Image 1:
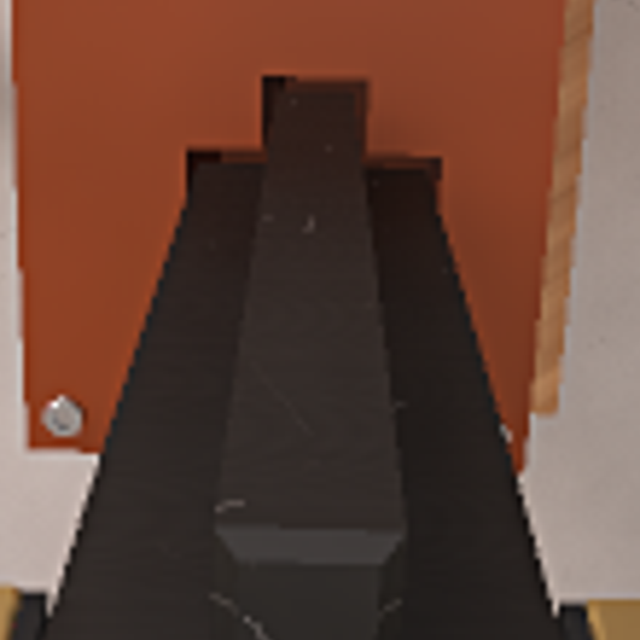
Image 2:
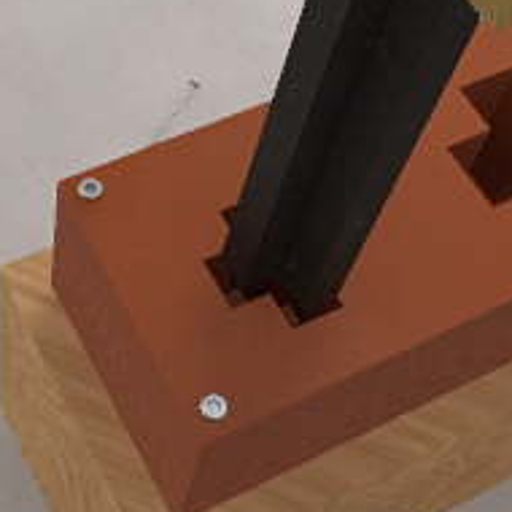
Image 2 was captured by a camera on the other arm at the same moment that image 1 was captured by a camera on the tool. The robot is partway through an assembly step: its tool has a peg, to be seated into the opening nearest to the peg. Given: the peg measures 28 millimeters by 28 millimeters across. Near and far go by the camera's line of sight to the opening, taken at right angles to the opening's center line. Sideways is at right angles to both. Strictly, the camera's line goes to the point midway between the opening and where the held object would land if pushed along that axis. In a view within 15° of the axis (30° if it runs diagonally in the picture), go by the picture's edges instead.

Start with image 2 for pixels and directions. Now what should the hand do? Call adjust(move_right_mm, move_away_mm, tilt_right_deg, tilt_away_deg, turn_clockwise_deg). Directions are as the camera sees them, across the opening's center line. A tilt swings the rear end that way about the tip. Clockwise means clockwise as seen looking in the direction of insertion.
adjust(-0.7, -0.8, -2, 2, 0)
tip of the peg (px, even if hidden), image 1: (311, 197)
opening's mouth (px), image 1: (312, 201)
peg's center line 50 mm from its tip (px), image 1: (309, 321)
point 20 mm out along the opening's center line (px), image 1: (304, 241)
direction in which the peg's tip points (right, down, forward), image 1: [0.01, -0.53, 0.85]
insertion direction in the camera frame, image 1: [0.05, -0.53, 0.85]
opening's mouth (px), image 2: (280, 257)
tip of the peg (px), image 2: (286, 250)
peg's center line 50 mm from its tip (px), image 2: (338, 124)
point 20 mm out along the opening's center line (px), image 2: (296, 209)
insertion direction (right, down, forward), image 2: [-0.07, 0.60, 0.79]
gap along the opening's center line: 3 mm
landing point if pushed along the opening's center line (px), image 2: (284, 256)
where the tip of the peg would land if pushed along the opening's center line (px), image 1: (312, 193)

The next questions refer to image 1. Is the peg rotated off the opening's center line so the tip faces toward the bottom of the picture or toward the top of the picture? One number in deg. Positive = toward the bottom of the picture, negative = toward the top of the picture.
0

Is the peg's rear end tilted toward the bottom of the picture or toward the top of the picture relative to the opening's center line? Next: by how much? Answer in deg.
0°
